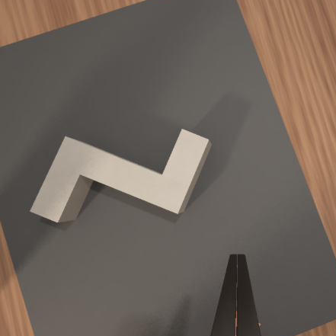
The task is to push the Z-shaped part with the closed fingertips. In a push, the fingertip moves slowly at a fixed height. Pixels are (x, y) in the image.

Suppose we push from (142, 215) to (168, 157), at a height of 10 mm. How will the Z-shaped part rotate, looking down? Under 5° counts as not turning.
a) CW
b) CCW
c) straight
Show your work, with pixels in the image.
In the image, it goes mostly up.
The center of mass is at (127, 175).
The push's line passes right of the center of mass.
Pushing up, right of the center of mass, turns it counterclockwise.
Answer: b
